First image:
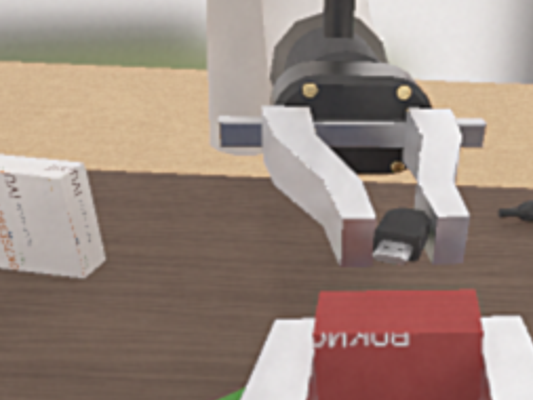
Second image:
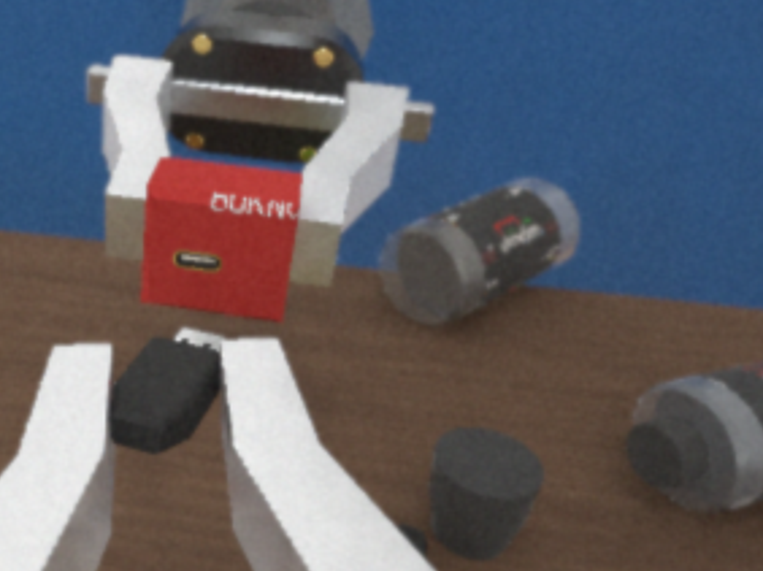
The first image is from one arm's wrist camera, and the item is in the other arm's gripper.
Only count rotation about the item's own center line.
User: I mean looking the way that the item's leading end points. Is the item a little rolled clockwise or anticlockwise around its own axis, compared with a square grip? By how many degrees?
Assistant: 0°
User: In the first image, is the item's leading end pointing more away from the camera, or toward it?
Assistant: toward
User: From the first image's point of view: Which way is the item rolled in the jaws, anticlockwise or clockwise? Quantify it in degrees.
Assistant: 0°
